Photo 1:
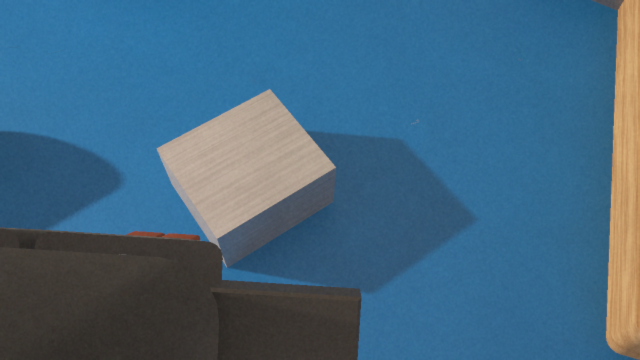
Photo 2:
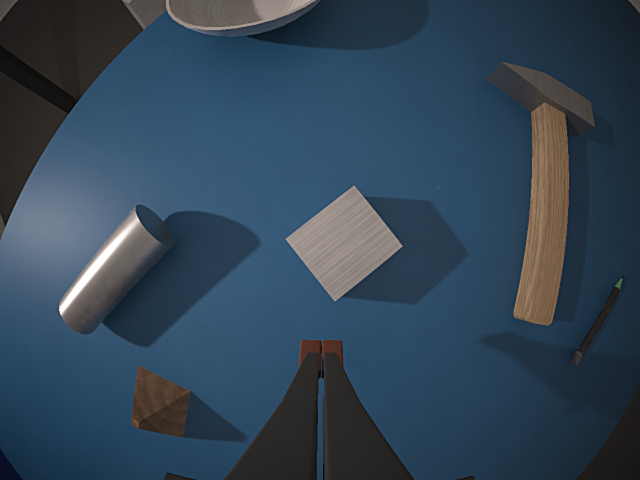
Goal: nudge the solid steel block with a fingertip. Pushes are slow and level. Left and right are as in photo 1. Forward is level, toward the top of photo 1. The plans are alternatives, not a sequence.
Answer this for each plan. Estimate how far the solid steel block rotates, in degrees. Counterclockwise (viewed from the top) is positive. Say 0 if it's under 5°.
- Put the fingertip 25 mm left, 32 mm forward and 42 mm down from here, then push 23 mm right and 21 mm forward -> -16
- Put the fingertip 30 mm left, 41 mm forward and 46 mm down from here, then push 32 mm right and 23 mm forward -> -31
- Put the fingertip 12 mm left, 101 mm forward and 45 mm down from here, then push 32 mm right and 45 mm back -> -17
